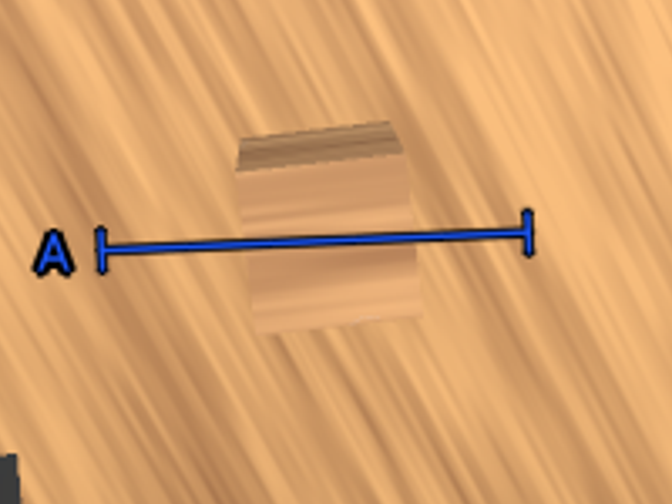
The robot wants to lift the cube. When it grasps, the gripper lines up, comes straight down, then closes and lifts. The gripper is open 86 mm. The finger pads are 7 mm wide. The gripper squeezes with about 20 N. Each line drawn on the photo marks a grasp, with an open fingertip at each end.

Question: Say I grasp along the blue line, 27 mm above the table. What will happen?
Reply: It's held firmly, and lifts cleanly.
